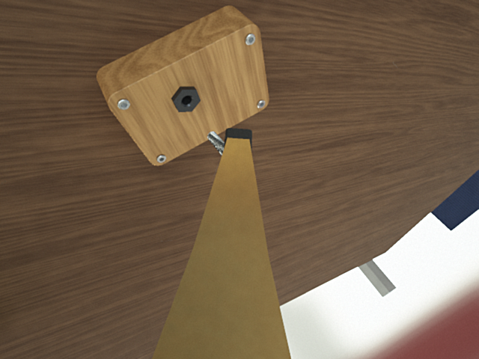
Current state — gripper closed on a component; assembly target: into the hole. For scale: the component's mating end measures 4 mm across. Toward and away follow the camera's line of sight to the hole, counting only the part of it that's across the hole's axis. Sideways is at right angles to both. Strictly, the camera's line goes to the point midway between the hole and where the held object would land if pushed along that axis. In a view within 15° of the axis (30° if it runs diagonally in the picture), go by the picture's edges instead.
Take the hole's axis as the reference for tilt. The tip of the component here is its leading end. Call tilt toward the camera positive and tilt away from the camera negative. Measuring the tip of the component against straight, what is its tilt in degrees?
-9°
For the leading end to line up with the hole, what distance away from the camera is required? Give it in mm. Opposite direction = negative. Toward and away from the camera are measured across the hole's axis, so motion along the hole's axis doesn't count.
-4
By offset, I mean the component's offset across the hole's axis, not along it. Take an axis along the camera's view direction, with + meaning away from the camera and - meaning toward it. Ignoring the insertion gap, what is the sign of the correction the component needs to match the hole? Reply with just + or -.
-
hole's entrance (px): (187, 101)
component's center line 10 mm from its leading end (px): (222, 148)
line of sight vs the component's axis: 39 degrees
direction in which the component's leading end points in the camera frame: [-0.48, -0.58, 0.66]
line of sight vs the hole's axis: 40 degrees
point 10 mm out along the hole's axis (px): (196, 114)
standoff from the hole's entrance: 20 mm
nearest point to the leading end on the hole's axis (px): (207, 130)
